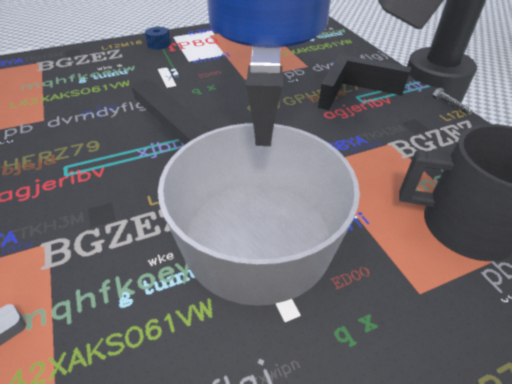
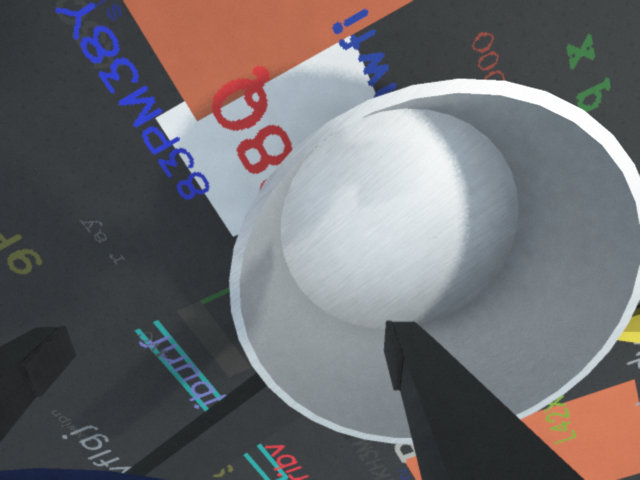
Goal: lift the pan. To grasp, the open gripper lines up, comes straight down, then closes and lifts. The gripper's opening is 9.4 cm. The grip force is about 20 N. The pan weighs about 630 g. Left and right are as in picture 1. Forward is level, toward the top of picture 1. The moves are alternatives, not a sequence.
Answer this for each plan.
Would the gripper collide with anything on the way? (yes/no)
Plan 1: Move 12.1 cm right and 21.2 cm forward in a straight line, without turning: no
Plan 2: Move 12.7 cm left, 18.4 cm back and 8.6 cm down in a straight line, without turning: yes
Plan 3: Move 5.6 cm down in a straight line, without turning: no
